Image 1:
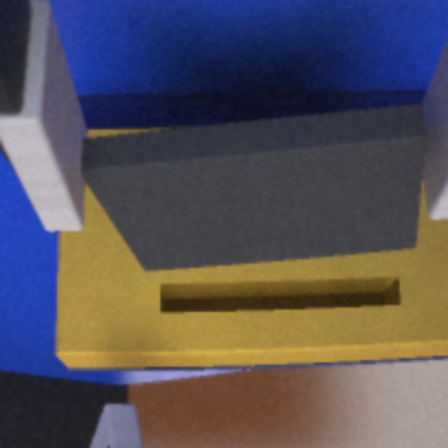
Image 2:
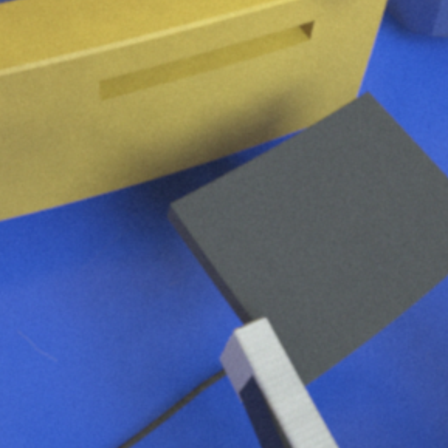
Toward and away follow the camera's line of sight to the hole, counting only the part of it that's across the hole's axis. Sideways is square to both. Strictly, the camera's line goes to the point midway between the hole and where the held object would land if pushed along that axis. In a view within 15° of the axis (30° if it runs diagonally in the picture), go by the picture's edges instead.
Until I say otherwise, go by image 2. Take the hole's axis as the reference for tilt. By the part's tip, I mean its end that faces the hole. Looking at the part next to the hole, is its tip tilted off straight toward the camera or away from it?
Its tip is tilted off toward the camera.
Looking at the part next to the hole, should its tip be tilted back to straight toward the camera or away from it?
Its tip should be tilted back away from the camera.
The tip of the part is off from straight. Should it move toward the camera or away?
away
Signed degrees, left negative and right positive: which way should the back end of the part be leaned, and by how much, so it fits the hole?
-6.1°
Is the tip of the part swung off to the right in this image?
No.
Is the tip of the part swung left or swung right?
It's swung left.
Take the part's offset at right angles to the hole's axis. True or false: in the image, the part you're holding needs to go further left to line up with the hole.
True
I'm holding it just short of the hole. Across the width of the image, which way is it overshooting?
To the right.
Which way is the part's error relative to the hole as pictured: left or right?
Right
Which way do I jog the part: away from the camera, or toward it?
toward
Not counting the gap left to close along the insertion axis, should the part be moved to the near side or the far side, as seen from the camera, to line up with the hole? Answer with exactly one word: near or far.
near
